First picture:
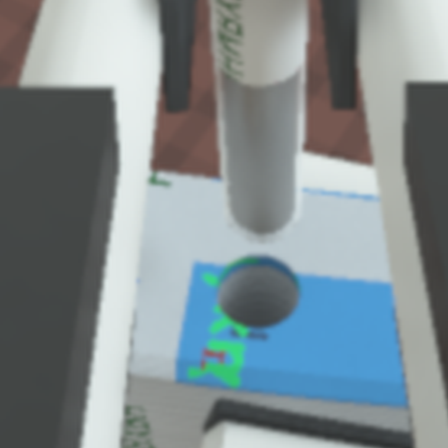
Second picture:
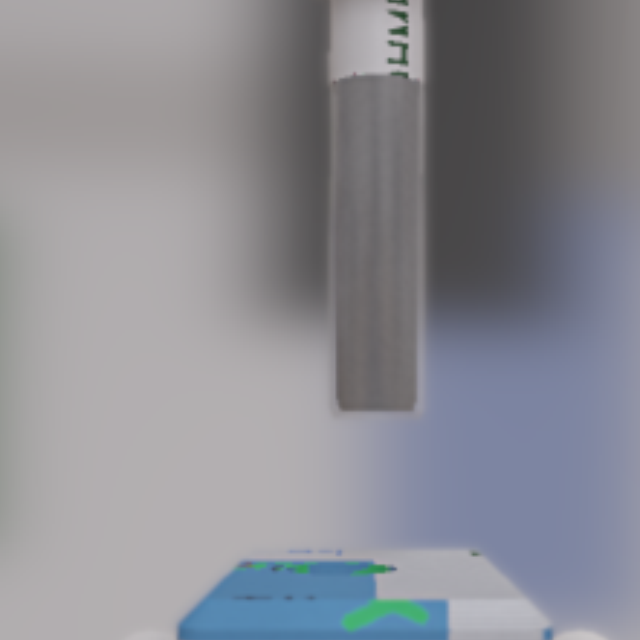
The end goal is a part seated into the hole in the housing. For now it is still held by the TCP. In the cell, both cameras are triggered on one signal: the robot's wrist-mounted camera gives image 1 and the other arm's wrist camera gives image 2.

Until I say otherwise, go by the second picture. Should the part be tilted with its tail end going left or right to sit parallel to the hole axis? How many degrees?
0°
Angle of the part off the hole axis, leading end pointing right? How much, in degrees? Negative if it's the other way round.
0
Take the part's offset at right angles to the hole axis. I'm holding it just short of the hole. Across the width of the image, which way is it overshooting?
To the right.
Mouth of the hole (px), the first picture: [257, 291]
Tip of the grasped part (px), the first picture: [262, 212]
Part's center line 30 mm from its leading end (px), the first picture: [259, 52]
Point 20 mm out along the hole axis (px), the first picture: [255, 207]
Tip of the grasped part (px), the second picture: [376, 419]
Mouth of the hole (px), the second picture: [341, 568]
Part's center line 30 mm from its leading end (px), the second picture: [376, 94]
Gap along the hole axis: 13.4 mm
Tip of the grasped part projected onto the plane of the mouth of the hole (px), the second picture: [376, 569]
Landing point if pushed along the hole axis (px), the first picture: [263, 268]
